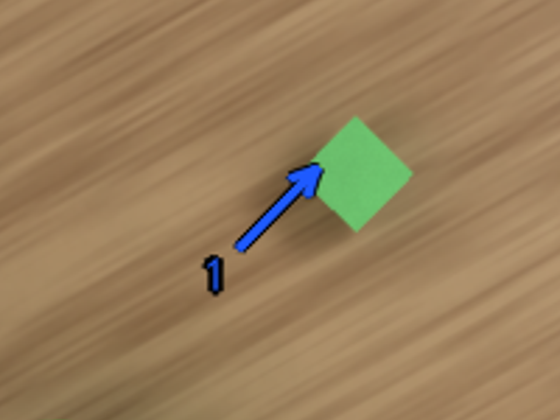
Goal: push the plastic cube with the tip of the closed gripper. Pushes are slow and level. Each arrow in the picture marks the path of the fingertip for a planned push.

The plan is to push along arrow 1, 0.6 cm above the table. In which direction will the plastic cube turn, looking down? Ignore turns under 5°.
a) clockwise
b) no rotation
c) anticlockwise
a
